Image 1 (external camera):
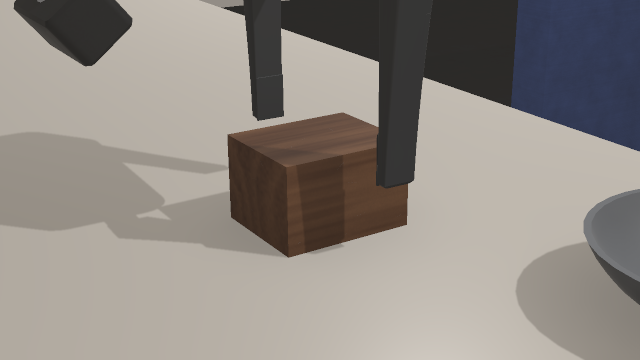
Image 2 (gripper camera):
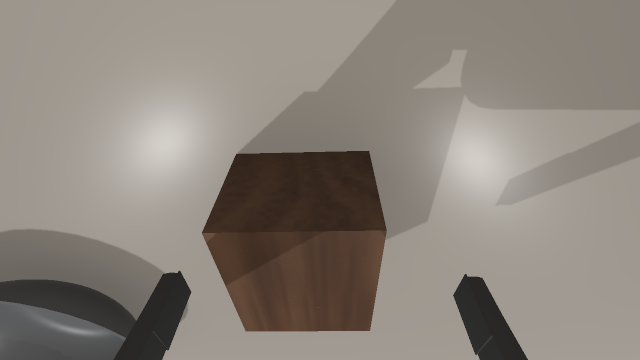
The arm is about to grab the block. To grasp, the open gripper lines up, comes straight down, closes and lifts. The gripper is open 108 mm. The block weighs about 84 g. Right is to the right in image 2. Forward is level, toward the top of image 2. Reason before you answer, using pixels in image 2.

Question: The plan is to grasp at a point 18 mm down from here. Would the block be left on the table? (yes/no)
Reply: Open fingertips: (201, 245) and (443, 247)
Their height above the table: 15 mm
Way in: clear.
The fingers overlap it by 26 mm from their tips.
Width at the pads: 53 mm
Once gripped, the pads press on it head-on.
Weight: about 84 g
Center of mass: (304, 244), 8 mm horizontally from the middle of where it's gripped
The pads can hold that.
Answer: no
